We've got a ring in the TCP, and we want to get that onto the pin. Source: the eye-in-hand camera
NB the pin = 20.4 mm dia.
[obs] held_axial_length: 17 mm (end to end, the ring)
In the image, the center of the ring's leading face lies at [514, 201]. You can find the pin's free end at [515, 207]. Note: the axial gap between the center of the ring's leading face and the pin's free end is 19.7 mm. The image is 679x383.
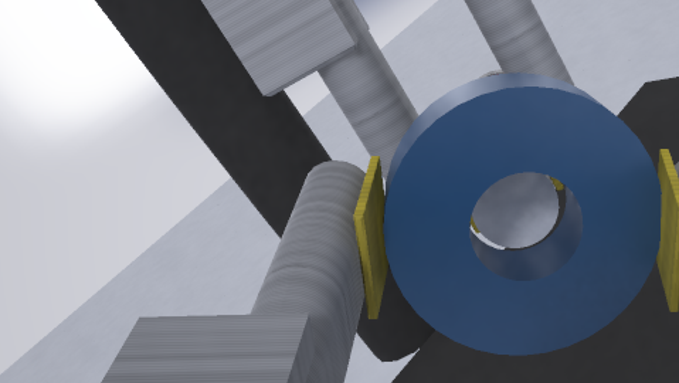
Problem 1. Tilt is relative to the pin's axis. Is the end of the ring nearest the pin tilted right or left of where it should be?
left
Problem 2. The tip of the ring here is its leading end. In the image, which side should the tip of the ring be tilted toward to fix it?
Right
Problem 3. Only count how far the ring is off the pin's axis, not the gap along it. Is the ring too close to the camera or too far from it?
Too close
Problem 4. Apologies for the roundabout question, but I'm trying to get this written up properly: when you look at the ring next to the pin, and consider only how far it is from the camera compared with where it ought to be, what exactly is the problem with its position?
It's too close to the camera
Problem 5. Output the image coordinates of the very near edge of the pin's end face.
[509, 164]
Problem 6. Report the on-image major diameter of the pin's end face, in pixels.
88
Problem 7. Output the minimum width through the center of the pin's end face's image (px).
83
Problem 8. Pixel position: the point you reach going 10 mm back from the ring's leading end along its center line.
[521, 216]
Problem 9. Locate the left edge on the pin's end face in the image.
[471, 212]
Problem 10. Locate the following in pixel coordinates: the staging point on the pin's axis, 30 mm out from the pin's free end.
[520, 252]
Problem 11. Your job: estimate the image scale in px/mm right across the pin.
4.3
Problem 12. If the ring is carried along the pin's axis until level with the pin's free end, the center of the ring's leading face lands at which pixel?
[511, 176]
